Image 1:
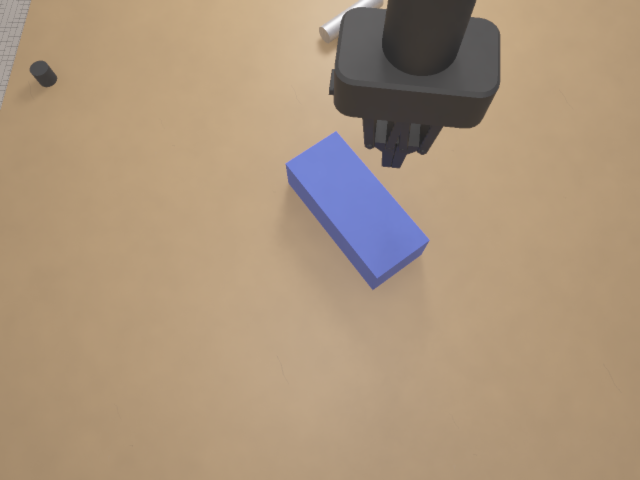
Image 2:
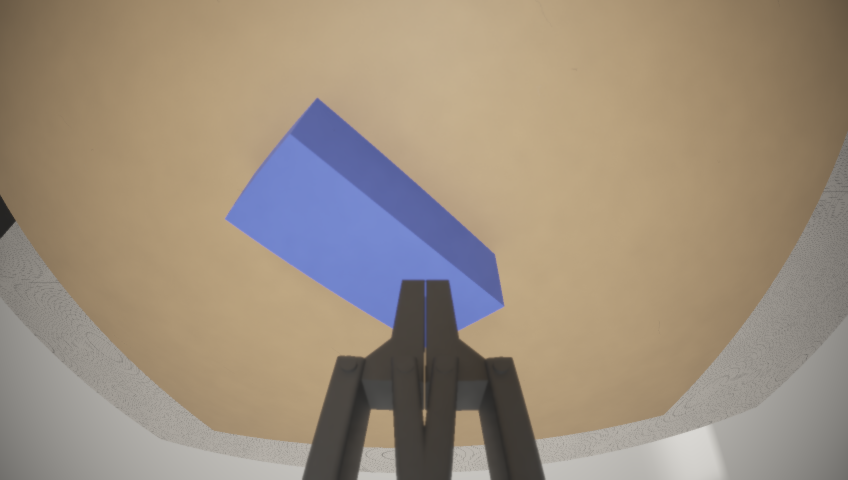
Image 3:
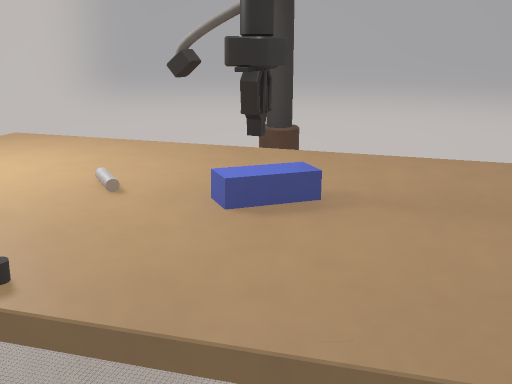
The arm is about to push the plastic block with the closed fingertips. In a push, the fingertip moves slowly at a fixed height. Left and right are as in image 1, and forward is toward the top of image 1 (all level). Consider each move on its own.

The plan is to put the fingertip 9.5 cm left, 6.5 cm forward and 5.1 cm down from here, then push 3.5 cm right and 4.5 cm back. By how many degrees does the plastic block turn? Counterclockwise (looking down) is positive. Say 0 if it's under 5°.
0

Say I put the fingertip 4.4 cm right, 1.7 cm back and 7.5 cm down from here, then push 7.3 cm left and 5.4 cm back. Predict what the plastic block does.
It slides, and turns clockwise by about 55° (seen from above).

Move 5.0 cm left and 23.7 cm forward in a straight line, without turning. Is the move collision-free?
Yes.

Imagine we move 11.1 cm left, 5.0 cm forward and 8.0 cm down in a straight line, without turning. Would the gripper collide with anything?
Yes

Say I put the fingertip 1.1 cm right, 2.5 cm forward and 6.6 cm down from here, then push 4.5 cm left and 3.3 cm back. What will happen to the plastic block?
It slides, and turns counterclockwise by about 30° (seen from above).

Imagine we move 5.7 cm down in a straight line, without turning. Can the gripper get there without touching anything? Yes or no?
No

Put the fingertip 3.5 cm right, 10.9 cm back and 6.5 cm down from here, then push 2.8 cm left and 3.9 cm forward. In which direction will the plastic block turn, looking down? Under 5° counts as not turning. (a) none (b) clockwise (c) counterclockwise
a

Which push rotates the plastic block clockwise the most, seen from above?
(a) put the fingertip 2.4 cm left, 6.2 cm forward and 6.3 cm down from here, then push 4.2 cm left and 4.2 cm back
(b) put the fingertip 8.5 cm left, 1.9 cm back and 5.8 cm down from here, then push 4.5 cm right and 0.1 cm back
(b)

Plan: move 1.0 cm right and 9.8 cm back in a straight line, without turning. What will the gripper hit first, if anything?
Nothing

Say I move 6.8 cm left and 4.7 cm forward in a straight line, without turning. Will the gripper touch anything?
No
